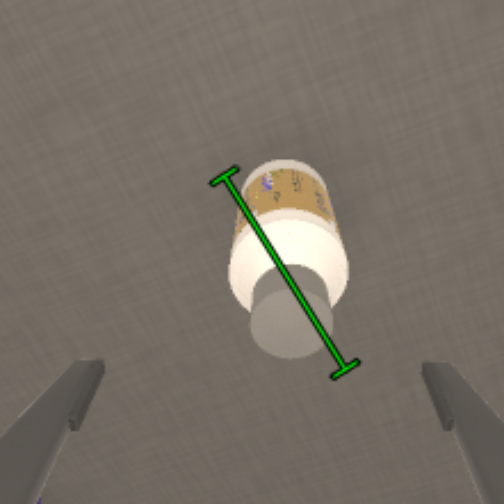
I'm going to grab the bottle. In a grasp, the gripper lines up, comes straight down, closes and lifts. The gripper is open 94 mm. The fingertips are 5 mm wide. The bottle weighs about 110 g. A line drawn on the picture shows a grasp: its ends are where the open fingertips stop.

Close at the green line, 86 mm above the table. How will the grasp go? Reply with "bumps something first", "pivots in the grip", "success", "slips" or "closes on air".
success
